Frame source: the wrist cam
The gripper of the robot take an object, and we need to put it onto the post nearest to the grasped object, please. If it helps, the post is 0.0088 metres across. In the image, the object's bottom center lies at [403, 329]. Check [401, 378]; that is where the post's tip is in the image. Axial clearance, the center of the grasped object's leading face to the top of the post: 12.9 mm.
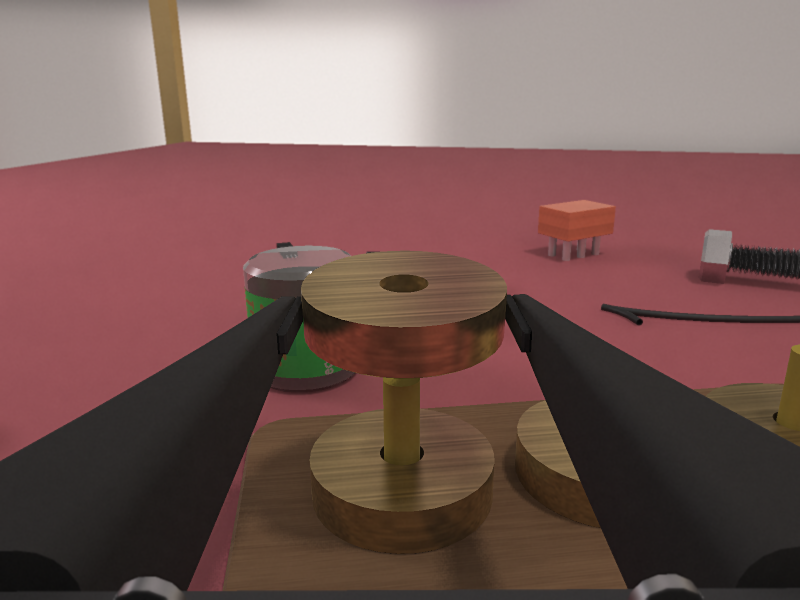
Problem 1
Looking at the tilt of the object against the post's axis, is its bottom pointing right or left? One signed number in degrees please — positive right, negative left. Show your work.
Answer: Bottom at [403, 329]
10 mm back along its center line: [403, 288]
If it were straight, that would be at [403, 287]
The difference has a component of 0.3 px right
At about 4.49 px/mm, that's 0.3 / 4.49 = 0.1 mm
Its top leans asin(0.1 / 10) = 1° that way, so its bottom points left
=> -1
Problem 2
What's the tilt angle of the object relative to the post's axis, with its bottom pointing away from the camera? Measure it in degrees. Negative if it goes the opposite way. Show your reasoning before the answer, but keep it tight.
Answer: Bottom at [403, 329]
10 mm back along its center line: [403, 288]
If it were straight, that would be at [403, 287]
The difference has a component of 0.9 px closer to the camera
At about 1.39 px/mm, that's 0.9 / 1.39 = 0.6 mm
Its top leans asin(0.6 / 10) = 3° that way, so its bottom points farther from the camera
=> +3
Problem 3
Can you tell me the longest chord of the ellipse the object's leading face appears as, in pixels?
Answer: 198 px
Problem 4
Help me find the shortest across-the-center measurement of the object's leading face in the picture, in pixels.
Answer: 88 px
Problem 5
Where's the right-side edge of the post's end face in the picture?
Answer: [420, 378]
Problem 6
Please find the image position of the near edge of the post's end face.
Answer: [401, 386]
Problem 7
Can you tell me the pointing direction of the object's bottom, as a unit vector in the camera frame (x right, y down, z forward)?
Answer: [0.00, 0.92, 0.38]
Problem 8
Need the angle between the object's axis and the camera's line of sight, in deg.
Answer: 64°
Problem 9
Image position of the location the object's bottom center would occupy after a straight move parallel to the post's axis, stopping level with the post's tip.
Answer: [404, 380]
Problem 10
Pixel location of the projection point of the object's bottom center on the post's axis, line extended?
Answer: [401, 327]
